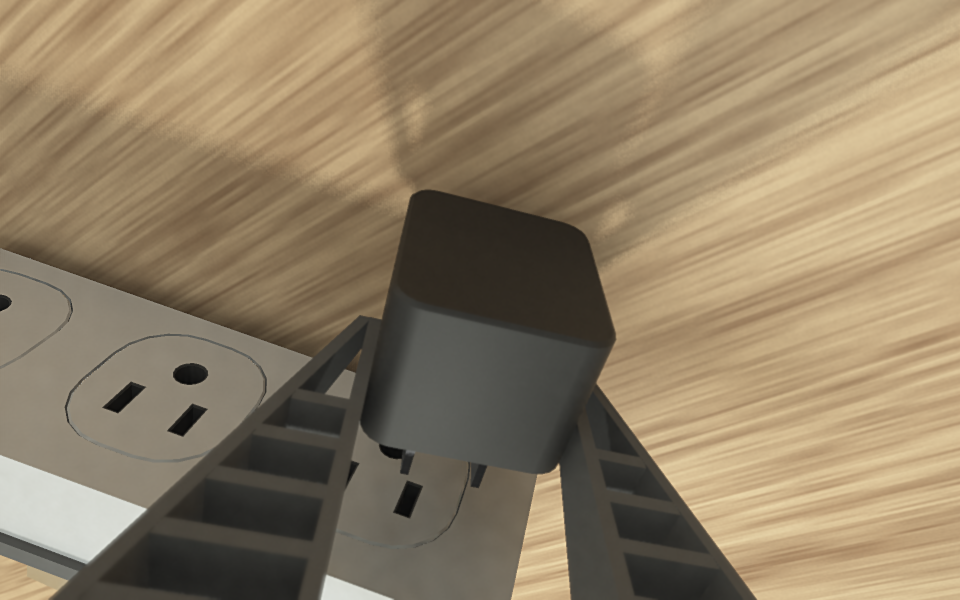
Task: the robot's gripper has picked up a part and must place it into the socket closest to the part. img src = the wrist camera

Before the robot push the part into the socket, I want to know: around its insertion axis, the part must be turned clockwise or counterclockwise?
Clockwise
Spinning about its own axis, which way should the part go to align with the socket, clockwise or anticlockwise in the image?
It should go clockwise.
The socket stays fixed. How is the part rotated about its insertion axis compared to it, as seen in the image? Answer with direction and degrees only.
counterclockwise 12.8 degrees
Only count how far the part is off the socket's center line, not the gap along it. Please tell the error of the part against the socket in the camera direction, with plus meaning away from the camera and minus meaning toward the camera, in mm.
+1 mm
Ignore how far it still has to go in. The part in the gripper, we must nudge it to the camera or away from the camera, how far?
To the camera, 1 mm.
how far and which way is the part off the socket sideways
9 mm right
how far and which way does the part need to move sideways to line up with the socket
9 mm left
